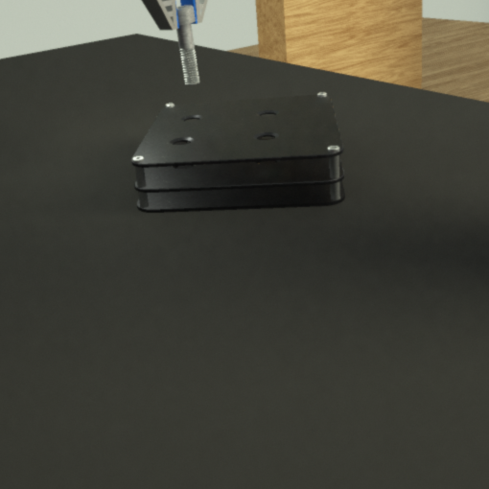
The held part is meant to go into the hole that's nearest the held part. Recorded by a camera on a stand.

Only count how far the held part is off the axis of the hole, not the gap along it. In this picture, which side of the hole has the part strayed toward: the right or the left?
It has strayed toward the right.
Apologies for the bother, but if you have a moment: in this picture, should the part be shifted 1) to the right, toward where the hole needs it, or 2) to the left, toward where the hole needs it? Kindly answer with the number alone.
2
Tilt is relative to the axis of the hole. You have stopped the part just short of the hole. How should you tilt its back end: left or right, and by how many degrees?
Right, 3°
